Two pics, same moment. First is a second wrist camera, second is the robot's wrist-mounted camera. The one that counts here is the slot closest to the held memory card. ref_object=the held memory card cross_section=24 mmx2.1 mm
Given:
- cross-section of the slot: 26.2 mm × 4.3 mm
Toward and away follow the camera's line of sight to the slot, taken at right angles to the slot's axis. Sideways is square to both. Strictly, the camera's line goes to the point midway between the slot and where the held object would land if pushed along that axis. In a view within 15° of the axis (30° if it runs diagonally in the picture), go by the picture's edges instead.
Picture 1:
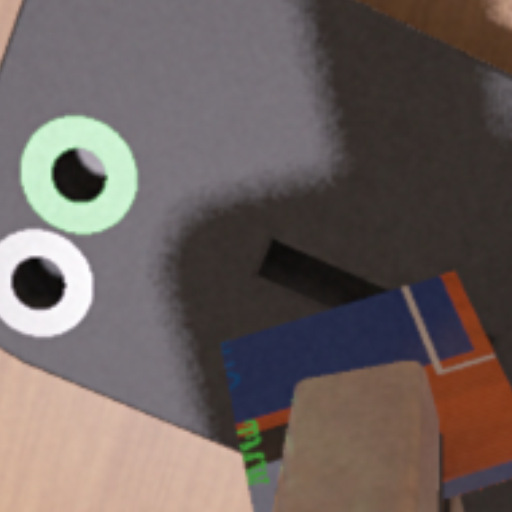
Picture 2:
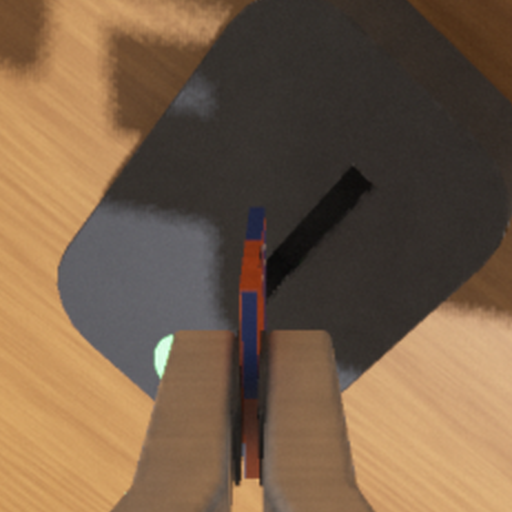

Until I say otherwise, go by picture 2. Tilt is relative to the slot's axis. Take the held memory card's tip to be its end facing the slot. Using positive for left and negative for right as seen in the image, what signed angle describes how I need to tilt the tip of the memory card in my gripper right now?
-12°
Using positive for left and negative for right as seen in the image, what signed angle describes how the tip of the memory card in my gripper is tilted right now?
12°
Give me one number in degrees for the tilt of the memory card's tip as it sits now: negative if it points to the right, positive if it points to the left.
+12°
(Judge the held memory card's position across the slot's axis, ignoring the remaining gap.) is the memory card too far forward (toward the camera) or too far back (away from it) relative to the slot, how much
too far back, 4 mm
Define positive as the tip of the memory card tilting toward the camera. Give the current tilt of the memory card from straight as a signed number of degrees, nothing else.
-16
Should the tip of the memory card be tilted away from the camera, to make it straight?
No
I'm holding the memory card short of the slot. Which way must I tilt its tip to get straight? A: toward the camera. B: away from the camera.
A
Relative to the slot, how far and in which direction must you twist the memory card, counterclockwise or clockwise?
Twist it 40° clockwise.
